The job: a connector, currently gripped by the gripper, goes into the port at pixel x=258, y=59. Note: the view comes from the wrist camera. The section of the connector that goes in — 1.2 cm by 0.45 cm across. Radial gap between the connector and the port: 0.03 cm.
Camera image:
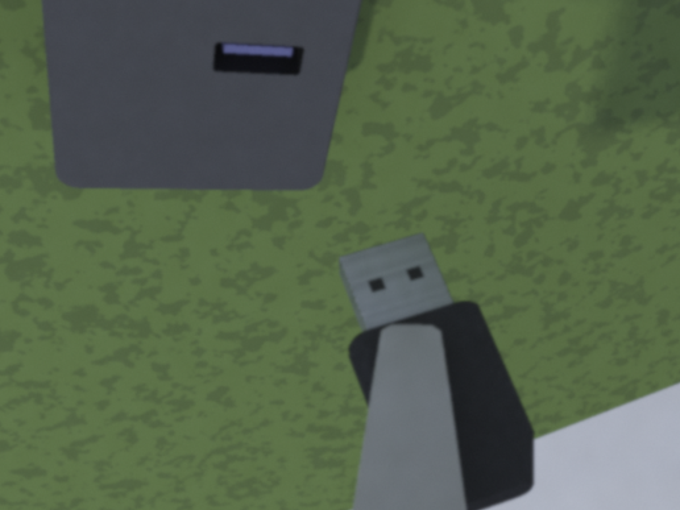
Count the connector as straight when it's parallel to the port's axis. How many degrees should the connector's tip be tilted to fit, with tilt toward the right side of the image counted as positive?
8°

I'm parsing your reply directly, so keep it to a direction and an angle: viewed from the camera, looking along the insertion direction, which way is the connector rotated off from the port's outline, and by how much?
counterclockwise 13°

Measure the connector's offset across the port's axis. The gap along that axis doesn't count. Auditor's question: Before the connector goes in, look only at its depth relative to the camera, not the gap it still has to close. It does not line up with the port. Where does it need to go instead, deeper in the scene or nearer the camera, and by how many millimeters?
Nearer the camera, 6.9 mm

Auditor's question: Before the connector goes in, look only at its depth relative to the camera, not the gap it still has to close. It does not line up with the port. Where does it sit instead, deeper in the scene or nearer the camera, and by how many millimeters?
Deeper in the scene, 6.9 mm

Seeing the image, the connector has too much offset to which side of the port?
The right

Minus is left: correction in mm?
-10.6 mm

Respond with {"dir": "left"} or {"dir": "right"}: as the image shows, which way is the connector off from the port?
{"dir": "right"}

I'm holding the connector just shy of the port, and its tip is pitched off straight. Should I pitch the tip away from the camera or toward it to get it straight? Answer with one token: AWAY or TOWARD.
AWAY
